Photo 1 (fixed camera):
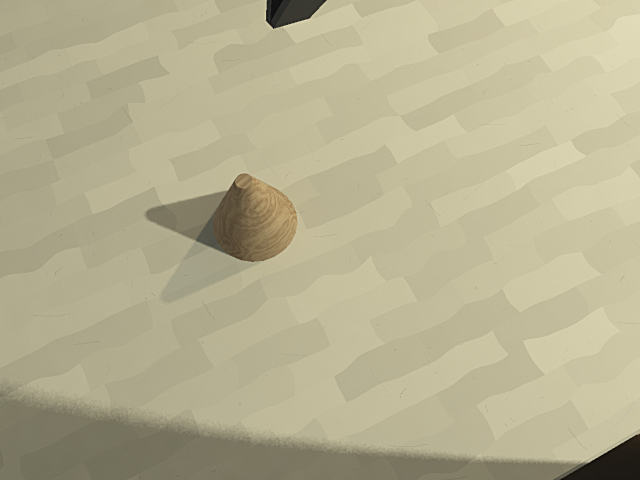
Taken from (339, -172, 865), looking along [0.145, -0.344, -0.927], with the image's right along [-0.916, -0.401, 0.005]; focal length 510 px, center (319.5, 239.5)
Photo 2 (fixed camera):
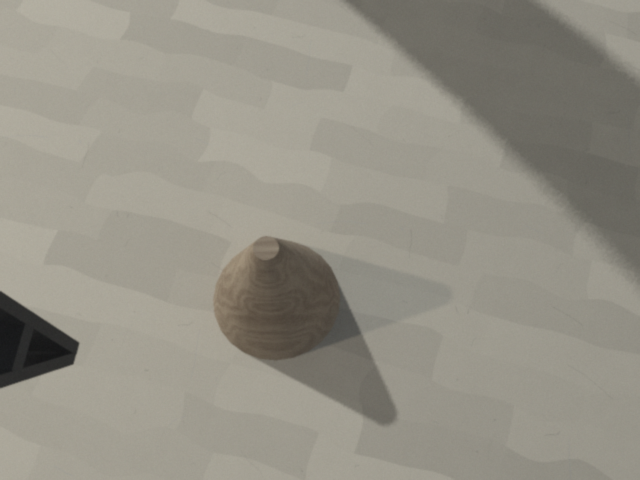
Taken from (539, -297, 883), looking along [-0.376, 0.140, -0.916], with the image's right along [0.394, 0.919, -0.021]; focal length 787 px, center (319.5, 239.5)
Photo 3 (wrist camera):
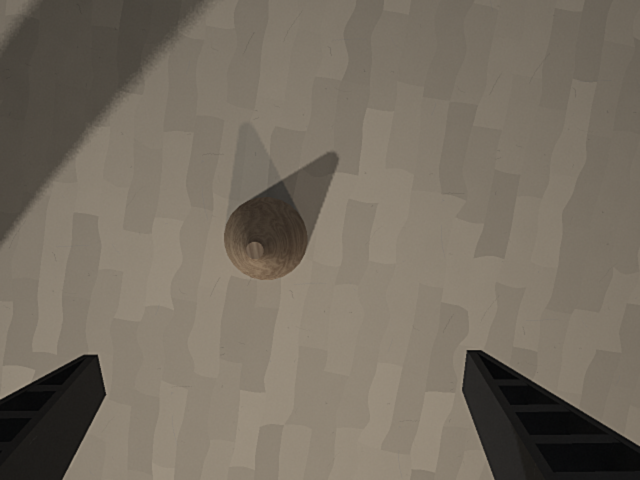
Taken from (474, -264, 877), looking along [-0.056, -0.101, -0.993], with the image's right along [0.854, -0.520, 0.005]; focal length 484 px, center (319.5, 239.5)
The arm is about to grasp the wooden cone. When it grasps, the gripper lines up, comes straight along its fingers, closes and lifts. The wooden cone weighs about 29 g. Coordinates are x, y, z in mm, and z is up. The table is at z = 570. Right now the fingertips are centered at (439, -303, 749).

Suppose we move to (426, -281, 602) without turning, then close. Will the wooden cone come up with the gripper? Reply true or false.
true

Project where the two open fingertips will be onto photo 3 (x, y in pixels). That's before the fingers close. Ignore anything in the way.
(174, 255) and (348, 253)

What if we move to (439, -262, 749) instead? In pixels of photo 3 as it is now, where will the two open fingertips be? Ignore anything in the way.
(15, 249) and (389, 245)

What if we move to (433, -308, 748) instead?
(95, 399) and (453, 395)

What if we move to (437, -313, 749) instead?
(116, 408) and (475, 403)

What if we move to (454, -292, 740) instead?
(136, 307) and (480, 303)

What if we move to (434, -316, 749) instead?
(111, 423) and (469, 418)

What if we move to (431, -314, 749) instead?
(99, 420) and (457, 415)

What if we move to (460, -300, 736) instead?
(173, 315) and (508, 311)
